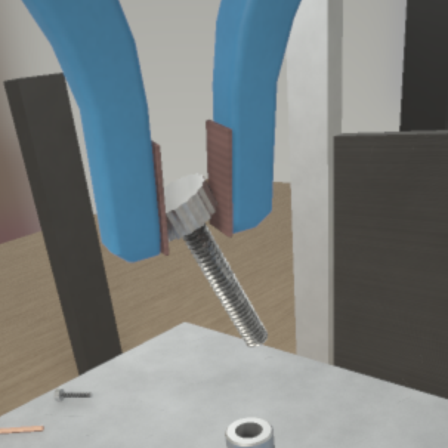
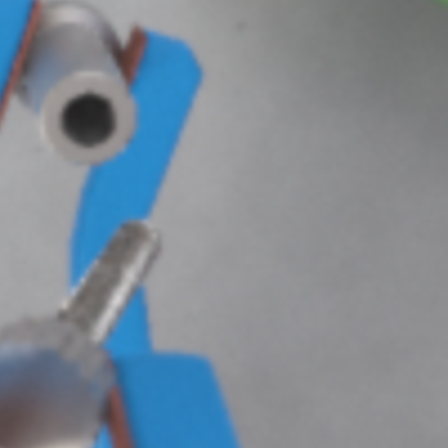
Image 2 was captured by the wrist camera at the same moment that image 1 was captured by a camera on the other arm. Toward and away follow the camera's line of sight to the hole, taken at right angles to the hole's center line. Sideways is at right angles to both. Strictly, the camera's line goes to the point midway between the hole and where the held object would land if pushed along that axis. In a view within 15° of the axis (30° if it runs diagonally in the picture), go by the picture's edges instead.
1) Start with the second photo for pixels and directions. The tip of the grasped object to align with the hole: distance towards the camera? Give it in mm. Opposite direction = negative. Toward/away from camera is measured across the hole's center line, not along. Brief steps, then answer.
The second photo: tip at (138, 240), hole at (88, 120)
The first photo: tip at (257, 339), hole at (248, 430)
Let g be the gap along the axis, d the offset away from the second photo's camera, and s the offset to the right in the second photo
s ≈ 0.1 mm
In the second photo it looks 10.5 mm out along the axis: 0.32 g + 0.95 d = 10.5
In the first photo it looks 14.6 mm out along the axis: 0.82 g - 0.41 d + 0.4 s = 14.6
Solving: g = 19.9 mm, d = 4.3 mm
So: 4.3
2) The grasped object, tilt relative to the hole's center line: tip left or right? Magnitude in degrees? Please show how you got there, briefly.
Tip at (138, 240)
20 mm back along its center line: (66, 351)
If it were straight, that would be at (182, 345)
The difference has a component of 110.1 px left
At about 14.31 px/mm, that's 110.1 / 14.31 = 7.7 mm
Its back end leans asin(7.7 / 20) = 23° that way, so its tip points right
So: right, 23 degrees
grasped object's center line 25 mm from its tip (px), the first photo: (183, 213)
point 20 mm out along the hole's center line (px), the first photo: (238, 334)
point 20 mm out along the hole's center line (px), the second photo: (119, 194)
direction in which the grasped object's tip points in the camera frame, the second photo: [0.40, -0.34, 0.85]
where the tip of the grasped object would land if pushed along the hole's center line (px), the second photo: (105, 160)
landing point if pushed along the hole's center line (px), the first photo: (266, 438)
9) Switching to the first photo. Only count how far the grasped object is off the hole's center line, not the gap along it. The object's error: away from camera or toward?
Toward the camera.
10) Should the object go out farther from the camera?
Yes
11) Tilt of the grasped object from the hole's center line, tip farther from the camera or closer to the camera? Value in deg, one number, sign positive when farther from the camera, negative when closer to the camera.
13
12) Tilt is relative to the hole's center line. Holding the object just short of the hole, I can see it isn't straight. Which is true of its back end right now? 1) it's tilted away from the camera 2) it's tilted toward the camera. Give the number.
2
